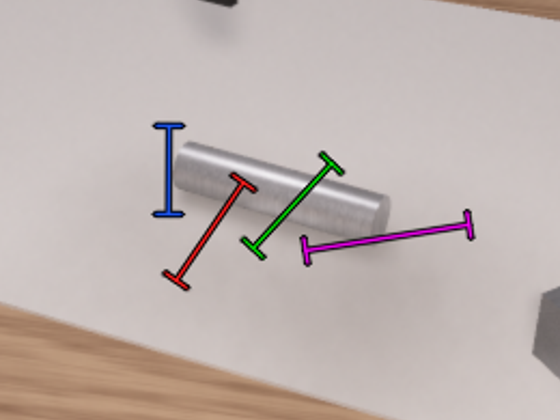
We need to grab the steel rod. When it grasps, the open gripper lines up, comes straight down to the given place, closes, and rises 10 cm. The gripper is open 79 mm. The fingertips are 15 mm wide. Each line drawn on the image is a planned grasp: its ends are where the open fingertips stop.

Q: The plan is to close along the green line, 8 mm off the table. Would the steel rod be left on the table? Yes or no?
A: No
